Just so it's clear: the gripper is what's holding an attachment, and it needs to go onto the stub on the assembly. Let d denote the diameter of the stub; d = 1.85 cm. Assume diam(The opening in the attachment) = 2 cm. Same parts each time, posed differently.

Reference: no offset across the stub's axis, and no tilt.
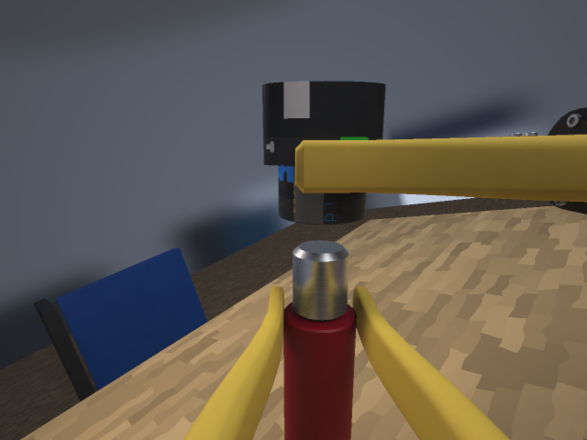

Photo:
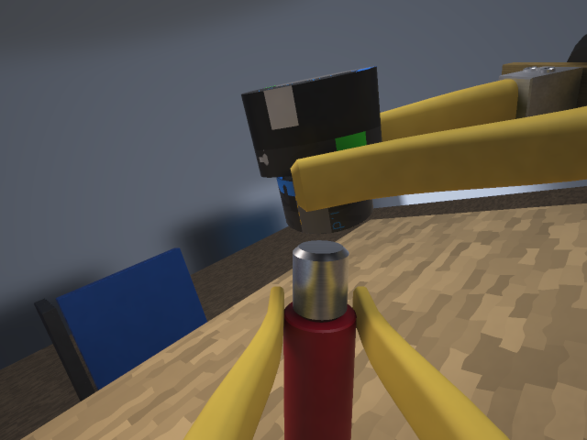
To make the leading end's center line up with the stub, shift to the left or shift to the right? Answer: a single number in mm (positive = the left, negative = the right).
2

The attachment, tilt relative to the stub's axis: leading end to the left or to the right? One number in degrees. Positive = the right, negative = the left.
9

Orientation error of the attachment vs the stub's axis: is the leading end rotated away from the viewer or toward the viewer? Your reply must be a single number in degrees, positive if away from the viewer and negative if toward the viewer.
15

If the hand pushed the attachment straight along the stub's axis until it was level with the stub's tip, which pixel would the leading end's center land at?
(327, 247)

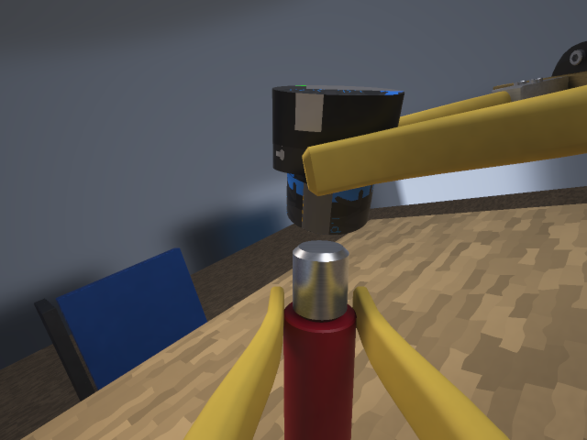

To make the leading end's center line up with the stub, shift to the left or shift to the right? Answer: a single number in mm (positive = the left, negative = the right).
2

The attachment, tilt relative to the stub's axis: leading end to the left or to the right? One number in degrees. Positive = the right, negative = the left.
-3

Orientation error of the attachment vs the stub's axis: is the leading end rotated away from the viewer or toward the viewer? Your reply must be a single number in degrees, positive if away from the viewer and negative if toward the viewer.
20

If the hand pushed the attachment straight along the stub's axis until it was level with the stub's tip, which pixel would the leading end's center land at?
(326, 241)

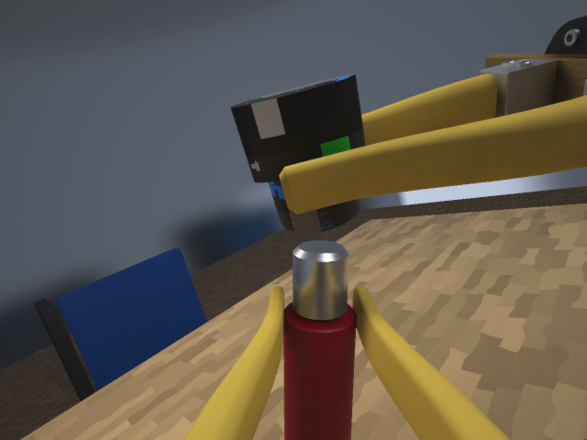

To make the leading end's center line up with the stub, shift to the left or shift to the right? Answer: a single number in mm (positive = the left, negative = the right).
-1

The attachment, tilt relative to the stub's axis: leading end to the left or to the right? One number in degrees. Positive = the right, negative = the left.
12

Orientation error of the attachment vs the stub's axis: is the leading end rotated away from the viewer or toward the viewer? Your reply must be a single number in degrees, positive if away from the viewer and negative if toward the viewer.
17

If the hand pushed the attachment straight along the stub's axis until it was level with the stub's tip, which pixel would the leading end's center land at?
(319, 241)

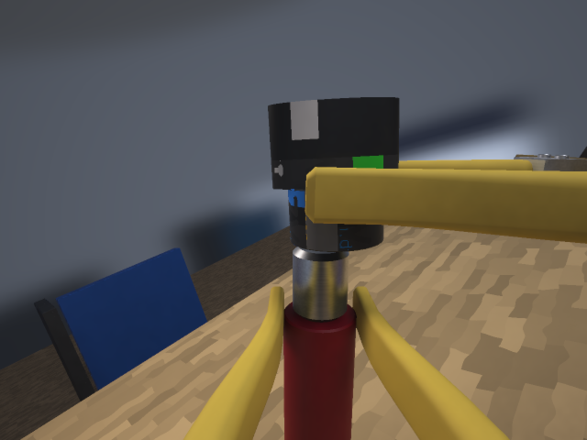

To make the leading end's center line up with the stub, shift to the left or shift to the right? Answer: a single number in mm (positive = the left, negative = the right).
5

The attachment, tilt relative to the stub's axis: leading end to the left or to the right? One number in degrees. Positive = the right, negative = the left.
3

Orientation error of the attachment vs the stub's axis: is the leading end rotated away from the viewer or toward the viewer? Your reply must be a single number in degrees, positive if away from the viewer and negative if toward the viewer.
-1

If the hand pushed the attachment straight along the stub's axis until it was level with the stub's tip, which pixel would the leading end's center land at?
(335, 254)

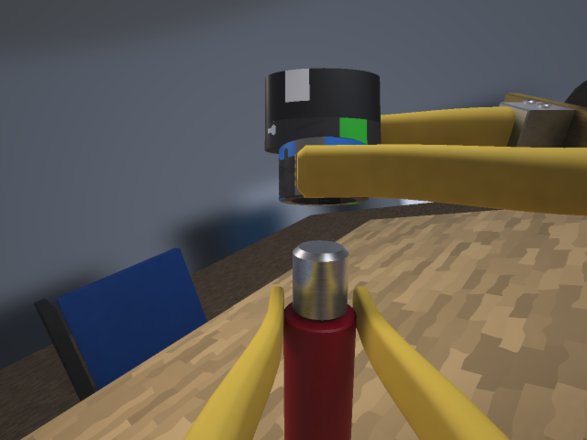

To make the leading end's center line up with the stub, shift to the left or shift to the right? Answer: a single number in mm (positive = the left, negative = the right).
0

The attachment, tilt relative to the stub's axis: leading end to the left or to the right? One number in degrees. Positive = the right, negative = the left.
1

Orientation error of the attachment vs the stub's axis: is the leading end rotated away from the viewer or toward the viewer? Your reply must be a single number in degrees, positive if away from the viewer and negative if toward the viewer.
-16

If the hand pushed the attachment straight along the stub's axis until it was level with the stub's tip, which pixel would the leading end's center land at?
(322, 248)

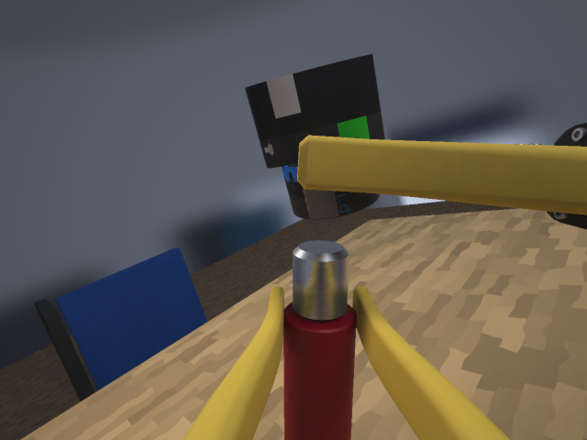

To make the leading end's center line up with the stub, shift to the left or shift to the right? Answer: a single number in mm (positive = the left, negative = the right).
4

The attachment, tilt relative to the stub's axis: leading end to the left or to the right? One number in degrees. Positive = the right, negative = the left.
13

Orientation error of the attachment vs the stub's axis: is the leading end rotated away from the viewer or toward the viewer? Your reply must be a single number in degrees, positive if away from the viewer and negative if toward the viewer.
9

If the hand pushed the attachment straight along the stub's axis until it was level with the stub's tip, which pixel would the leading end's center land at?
(334, 246)

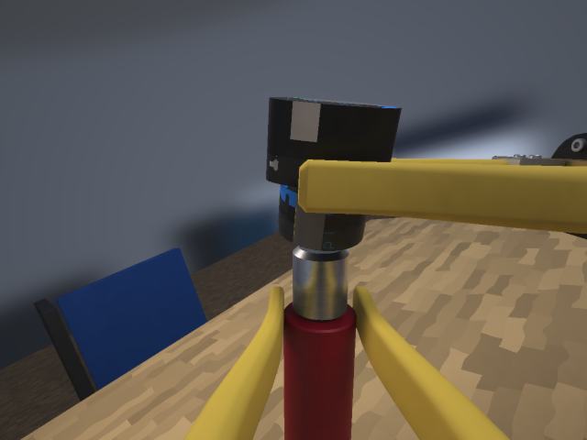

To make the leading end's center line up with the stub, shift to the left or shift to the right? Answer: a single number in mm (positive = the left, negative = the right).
0

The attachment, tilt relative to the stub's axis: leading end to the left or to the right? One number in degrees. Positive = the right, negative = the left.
-5

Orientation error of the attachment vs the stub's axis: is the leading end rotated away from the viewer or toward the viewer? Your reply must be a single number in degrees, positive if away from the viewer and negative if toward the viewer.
12

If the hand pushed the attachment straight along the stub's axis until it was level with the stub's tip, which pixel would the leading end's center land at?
(319, 246)
